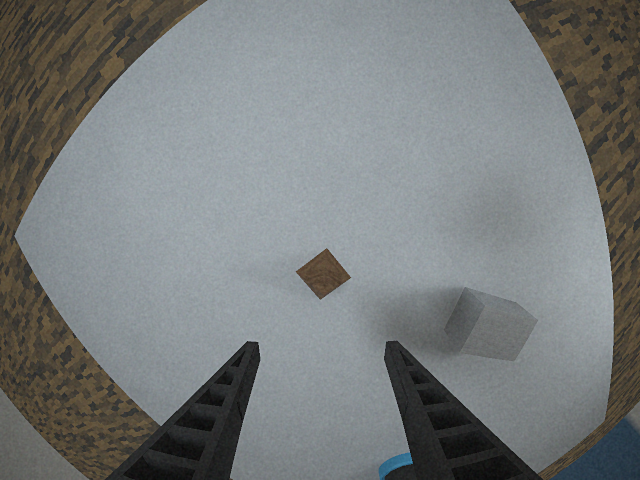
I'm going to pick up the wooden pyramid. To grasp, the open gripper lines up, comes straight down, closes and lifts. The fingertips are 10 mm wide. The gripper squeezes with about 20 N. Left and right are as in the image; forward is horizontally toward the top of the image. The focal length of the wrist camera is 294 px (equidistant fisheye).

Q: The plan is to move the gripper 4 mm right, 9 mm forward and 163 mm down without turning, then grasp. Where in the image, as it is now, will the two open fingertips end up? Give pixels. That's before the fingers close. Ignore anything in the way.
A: [296, 236] and [353, 236]

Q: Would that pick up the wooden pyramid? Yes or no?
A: No

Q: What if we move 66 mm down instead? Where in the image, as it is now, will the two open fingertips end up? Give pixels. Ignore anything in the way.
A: [278, 288] and [363, 288]

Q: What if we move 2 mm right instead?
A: [263, 350] and [388, 350]

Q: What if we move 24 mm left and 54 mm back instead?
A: [227, 425] and [326, 430]

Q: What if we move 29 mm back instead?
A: [266, 398] and [377, 397]

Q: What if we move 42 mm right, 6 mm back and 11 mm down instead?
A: [355, 349] and [460, 341]

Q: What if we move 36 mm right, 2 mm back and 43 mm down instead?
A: [338, 309] and [430, 305]

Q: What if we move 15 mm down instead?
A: [265, 331] and [378, 331]

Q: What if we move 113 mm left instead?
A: [70, 324] and [140, 337]
